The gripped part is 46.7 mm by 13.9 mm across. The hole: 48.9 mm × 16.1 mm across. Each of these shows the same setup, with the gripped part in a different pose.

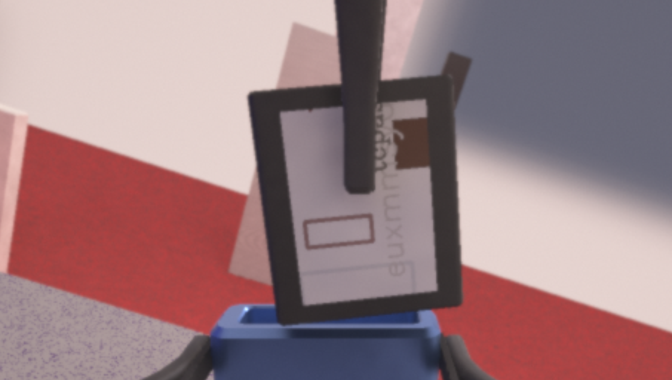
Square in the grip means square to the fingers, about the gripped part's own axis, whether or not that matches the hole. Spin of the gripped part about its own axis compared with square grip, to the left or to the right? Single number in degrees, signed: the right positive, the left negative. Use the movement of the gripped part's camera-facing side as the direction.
8.3
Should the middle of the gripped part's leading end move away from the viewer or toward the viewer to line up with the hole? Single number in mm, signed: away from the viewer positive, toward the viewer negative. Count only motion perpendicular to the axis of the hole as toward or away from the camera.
13.1
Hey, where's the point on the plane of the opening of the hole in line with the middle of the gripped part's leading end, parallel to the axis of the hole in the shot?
(369, 329)
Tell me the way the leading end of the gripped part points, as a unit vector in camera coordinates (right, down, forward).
[0.09, 0.96, 0.28]

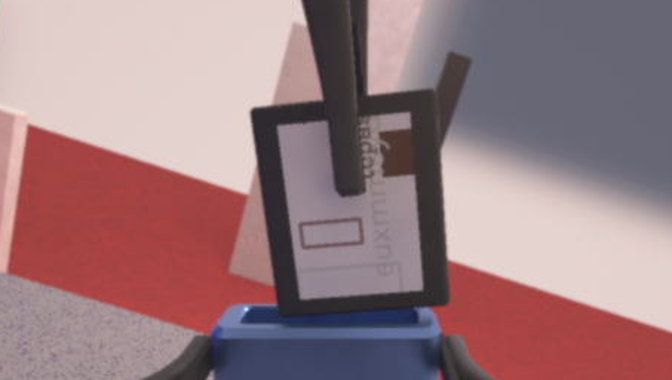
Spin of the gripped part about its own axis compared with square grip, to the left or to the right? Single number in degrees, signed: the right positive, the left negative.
2.2
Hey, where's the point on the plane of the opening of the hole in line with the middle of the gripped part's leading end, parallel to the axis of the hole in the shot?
(365, 314)
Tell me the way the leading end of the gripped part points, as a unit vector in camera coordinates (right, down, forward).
[0.10, 0.96, 0.28]

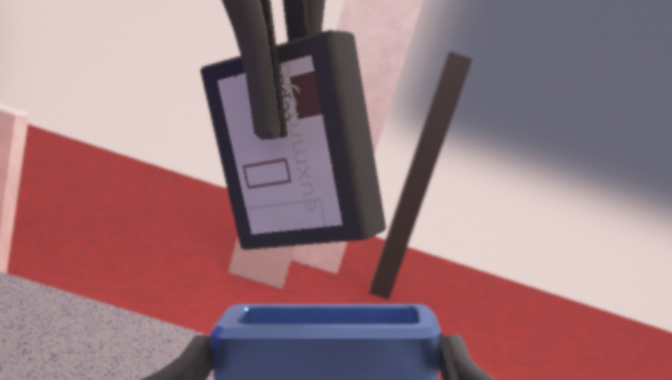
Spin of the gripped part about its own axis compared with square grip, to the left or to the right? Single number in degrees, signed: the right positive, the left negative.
0.4
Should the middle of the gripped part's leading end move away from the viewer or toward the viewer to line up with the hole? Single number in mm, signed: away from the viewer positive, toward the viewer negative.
-22.3
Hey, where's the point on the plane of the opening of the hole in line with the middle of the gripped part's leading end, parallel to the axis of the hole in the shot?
(313, 293)
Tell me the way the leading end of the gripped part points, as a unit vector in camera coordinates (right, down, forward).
[0.17, 0.95, 0.26]

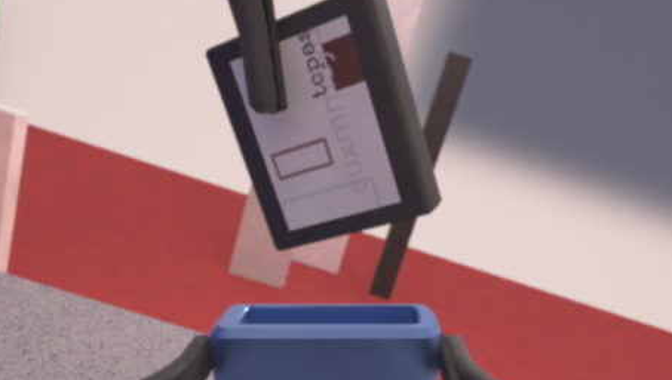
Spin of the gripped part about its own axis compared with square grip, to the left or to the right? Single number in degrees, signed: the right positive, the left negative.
29.4
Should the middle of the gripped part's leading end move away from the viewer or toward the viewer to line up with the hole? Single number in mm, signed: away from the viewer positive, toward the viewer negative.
-3.5
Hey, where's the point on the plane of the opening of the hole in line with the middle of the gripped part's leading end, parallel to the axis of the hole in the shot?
(358, 310)
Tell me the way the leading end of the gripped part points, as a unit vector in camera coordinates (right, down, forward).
[0.30, 0.91, 0.28]

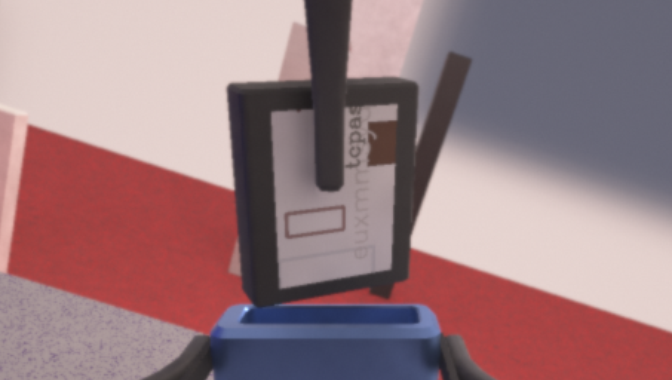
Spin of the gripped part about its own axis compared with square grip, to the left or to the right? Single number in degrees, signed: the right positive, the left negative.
22.7
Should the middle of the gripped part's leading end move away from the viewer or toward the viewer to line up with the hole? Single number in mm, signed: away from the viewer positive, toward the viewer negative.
-6.2
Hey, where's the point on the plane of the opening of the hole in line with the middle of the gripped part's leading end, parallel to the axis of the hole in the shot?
(328, 308)
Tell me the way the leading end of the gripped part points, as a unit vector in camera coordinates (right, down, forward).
[-0.02, 0.89, 0.45]

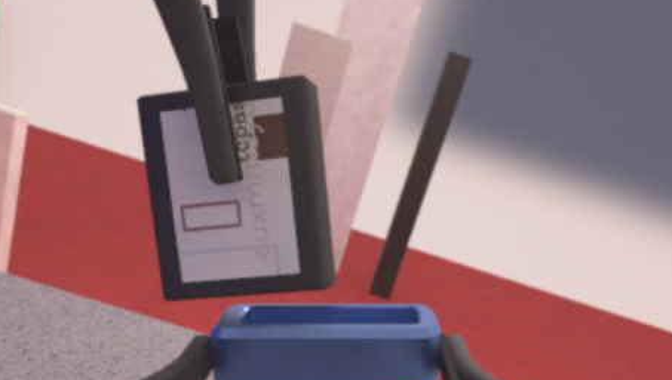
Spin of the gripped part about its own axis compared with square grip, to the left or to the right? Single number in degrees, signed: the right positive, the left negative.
0.6
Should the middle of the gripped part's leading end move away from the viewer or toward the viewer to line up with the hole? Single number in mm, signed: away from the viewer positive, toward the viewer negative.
-4.8
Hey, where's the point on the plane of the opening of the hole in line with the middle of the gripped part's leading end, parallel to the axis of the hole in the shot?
(252, 312)
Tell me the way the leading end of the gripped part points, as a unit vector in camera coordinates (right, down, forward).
[0.09, 0.99, 0.14]

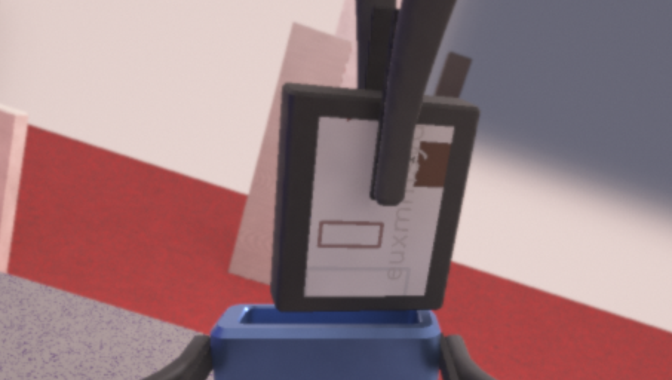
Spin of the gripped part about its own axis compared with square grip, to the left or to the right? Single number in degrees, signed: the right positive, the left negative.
0.0
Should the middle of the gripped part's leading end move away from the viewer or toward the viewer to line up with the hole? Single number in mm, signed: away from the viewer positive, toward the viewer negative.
0.8
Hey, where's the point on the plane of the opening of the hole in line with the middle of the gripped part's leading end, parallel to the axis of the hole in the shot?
(357, 315)
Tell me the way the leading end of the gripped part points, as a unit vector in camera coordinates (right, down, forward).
[-0.12, 0.89, 0.44]

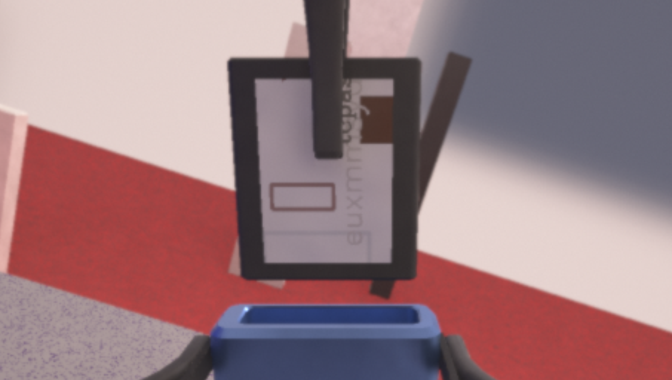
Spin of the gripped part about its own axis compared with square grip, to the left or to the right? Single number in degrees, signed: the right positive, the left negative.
0.0
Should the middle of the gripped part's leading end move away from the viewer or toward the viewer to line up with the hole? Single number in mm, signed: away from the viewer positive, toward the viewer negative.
0.0
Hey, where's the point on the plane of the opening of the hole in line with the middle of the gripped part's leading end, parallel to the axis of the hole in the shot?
(330, 314)
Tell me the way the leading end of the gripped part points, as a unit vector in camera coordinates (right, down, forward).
[0.00, 0.95, 0.30]
